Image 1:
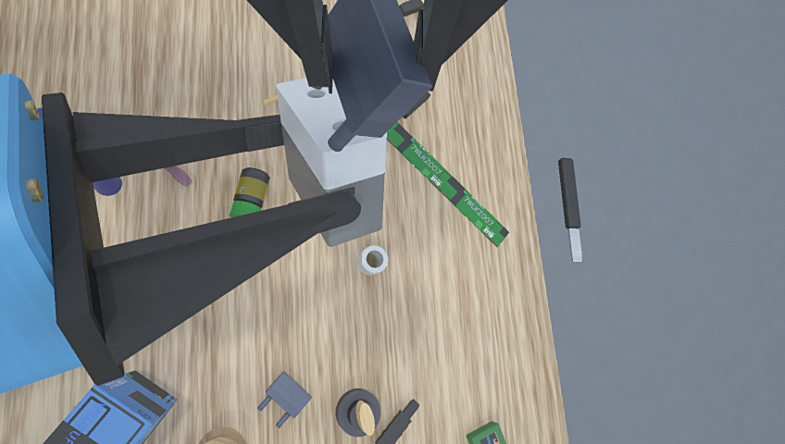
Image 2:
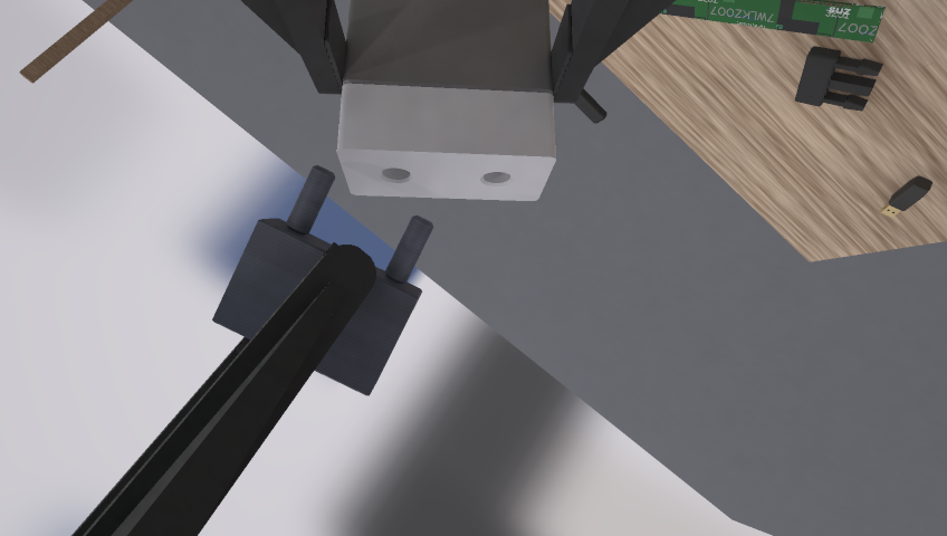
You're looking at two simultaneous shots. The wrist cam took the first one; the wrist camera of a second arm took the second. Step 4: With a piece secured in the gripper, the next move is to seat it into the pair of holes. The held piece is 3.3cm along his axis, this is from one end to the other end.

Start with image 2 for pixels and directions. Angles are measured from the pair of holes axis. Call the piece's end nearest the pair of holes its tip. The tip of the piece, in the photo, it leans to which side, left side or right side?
right

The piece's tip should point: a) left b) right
a

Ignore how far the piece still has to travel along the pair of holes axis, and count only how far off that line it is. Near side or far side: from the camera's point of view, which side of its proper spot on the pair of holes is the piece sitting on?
Near side

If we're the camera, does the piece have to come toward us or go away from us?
away from us

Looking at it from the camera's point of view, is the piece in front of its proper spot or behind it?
front

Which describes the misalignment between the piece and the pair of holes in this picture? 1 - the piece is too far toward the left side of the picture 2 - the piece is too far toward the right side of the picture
1

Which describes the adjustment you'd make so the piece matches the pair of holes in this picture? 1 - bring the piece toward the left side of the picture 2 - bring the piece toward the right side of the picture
2

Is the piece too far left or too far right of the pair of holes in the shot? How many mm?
Left, 13.4 mm

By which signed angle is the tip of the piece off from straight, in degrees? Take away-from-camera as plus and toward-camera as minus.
-26°

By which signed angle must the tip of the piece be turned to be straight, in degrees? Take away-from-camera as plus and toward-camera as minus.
+26°
